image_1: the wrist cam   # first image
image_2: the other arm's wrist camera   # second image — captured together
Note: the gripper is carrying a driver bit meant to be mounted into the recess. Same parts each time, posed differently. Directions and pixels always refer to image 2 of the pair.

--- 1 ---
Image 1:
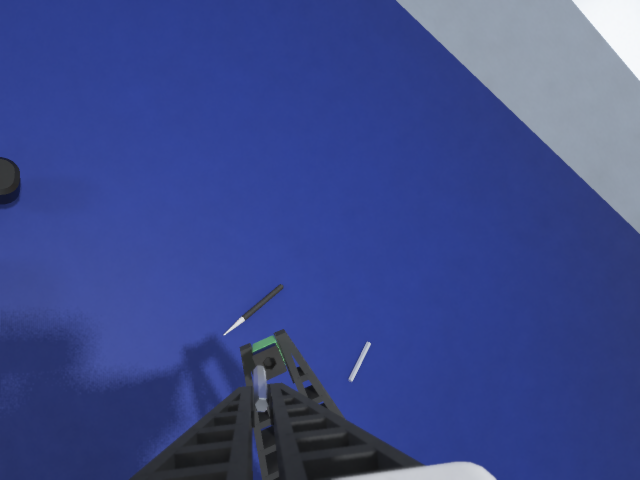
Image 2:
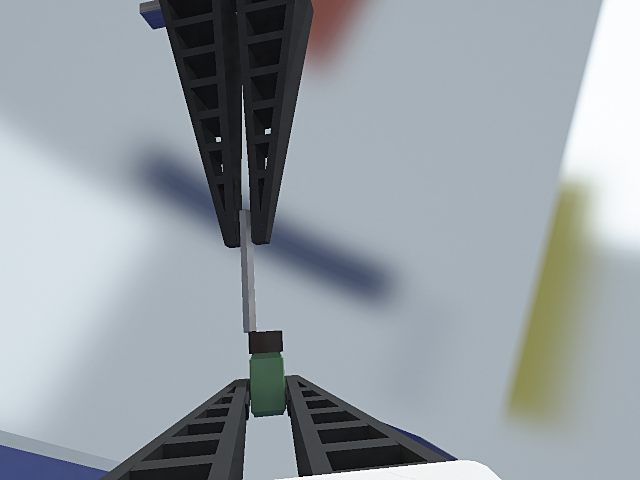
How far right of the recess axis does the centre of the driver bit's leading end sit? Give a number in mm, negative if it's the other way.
-5
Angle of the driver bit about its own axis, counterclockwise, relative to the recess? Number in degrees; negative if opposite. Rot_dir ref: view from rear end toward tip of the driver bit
-2
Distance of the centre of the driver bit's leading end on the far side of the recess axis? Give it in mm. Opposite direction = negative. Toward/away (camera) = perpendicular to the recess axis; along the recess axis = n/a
-1
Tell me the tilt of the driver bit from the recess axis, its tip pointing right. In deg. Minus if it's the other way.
0

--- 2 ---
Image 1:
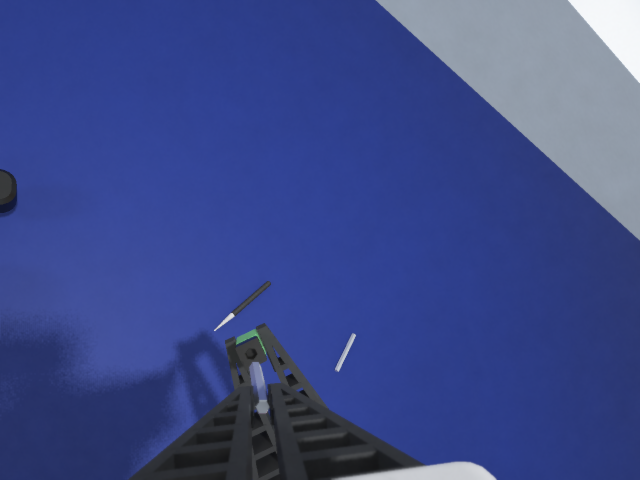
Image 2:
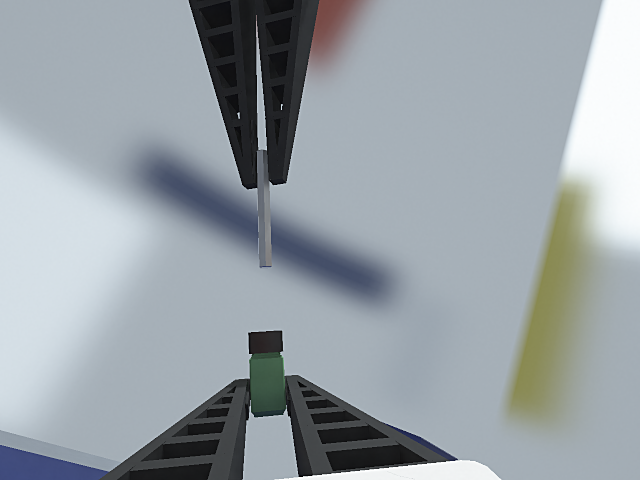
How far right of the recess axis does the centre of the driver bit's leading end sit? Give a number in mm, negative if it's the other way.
+1
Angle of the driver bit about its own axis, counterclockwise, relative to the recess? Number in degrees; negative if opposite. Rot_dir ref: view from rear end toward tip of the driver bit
+2
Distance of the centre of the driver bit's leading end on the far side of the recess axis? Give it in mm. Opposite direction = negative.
-1
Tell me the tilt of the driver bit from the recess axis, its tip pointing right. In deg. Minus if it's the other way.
-1
